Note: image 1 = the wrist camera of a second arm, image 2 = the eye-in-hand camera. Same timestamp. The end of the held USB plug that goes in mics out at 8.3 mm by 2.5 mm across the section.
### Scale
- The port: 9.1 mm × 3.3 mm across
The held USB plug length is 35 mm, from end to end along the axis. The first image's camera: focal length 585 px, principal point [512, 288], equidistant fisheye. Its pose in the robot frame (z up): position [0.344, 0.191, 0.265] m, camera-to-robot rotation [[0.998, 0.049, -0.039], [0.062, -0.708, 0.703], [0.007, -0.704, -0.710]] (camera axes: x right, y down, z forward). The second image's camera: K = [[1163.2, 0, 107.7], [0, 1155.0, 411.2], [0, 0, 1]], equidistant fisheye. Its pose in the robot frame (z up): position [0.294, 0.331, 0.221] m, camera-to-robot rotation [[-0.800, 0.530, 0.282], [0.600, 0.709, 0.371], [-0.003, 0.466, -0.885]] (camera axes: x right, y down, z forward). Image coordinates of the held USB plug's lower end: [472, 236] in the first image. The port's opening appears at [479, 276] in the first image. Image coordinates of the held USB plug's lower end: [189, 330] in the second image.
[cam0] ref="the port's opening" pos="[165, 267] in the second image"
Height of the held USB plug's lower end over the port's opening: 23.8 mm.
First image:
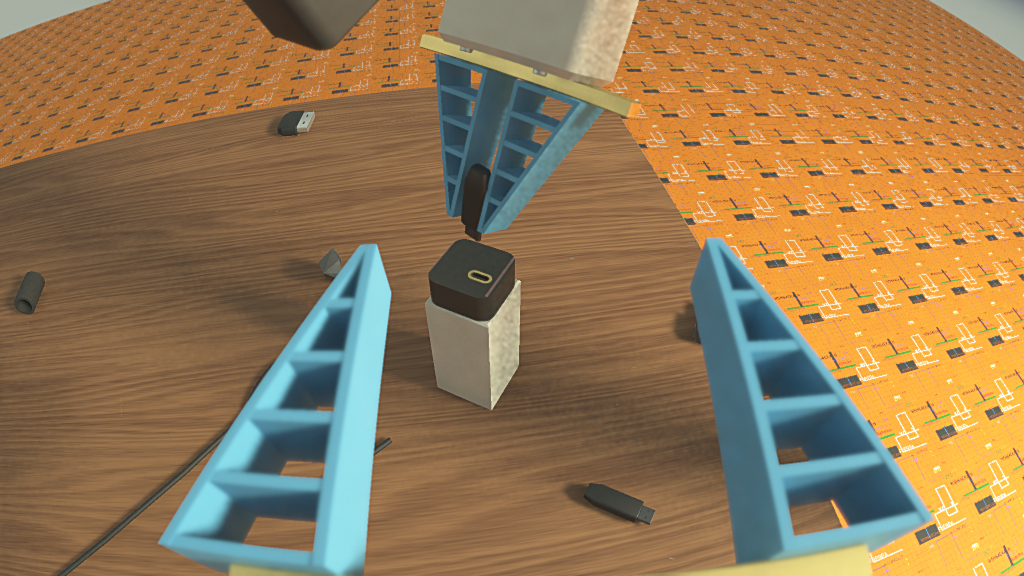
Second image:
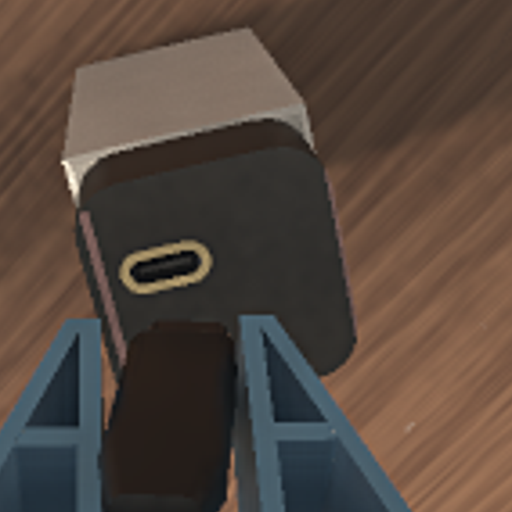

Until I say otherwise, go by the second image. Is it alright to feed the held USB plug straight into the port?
No. Tilt the held USB plug's rear end 8° right, pivoting on its tip. Twist it 13° counterclockwise, as seen from its rear end. Shift the held USB plug 2 mm left and 2 mm away from the camera. Then slide it straight in.
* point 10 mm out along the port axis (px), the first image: [479, 260]
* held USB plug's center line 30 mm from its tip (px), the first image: [479, 179]
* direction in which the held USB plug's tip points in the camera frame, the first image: [-0.13, 0.65, 0.75]
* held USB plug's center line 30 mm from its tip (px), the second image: [161, 484]
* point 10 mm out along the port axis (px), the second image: [169, 297]
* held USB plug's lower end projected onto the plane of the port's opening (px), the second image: [177, 254]
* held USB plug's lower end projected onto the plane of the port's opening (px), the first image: [474, 277]

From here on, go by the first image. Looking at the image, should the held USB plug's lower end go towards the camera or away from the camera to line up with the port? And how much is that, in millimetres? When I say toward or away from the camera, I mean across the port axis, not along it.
0 mm
